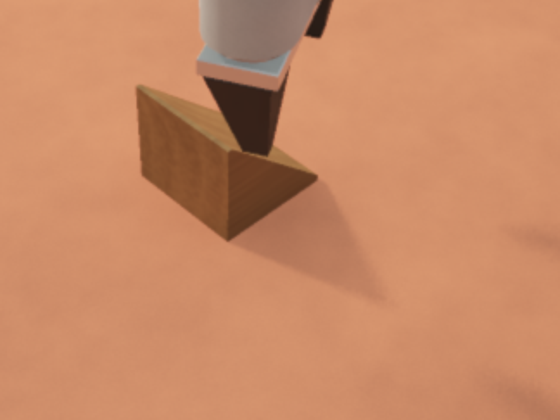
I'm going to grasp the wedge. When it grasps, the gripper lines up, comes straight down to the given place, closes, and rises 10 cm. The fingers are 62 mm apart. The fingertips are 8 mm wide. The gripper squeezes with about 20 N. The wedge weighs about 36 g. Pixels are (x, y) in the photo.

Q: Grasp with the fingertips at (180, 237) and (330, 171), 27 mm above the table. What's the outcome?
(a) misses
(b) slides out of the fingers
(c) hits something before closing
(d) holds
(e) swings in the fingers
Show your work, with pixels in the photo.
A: Way in: clear.
Between the pads: nothing. They close 7 mm to the side of it.
Answer: a
